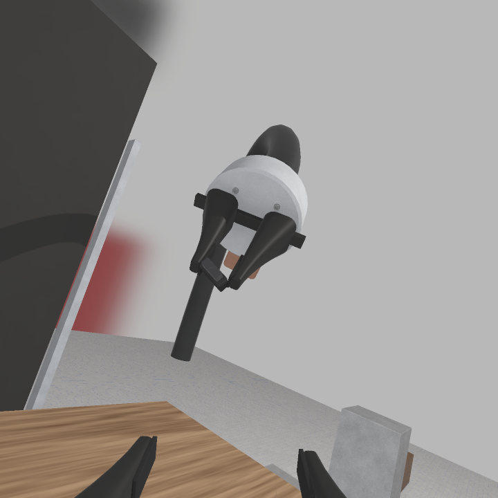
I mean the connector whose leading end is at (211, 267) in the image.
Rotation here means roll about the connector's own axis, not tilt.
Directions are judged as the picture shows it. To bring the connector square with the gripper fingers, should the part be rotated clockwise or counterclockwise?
Counterclockwise

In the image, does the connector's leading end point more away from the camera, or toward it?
Toward

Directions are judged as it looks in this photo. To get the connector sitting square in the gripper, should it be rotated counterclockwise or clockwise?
Counterclockwise
